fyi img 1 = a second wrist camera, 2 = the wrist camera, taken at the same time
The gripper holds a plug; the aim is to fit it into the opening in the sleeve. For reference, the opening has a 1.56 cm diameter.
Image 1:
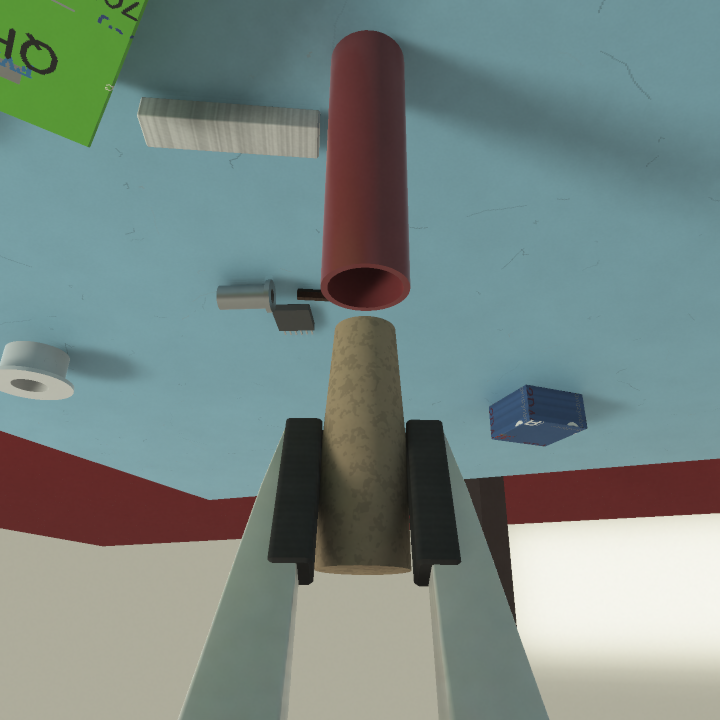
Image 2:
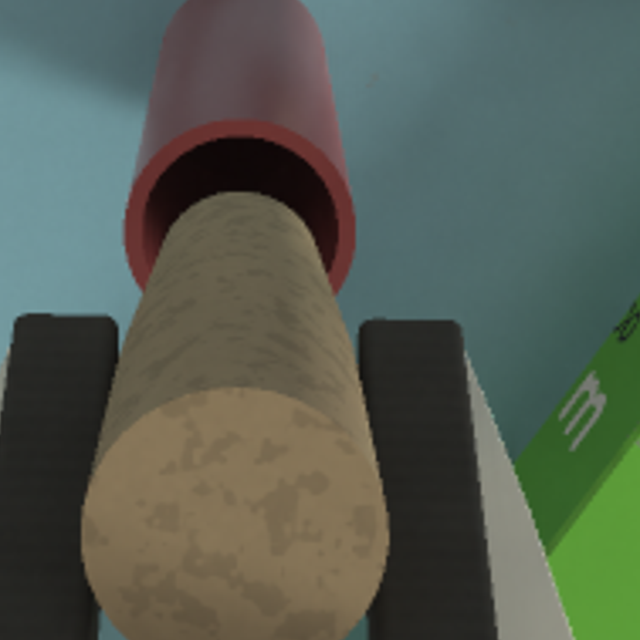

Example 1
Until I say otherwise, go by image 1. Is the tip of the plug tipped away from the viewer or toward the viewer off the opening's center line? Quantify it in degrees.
0.0°
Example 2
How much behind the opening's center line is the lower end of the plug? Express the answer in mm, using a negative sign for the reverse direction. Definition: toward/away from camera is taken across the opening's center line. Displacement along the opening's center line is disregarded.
0.0
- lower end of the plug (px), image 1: (365, 330)
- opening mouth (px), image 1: (365, 288)
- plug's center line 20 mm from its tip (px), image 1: (364, 427)
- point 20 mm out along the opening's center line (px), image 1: (364, 379)
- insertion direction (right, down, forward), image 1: [0.01, -0.90, 0.43]
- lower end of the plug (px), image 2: (239, 269)
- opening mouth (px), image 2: (240, 232)
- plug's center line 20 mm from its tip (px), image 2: (237, 365)
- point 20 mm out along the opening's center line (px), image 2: (238, 316)
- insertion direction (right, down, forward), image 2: [0.00, -0.11, 0.99]
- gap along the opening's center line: 9.6 mm
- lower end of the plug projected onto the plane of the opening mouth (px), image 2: (239, 232)
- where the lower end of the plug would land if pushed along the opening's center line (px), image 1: (365, 288)
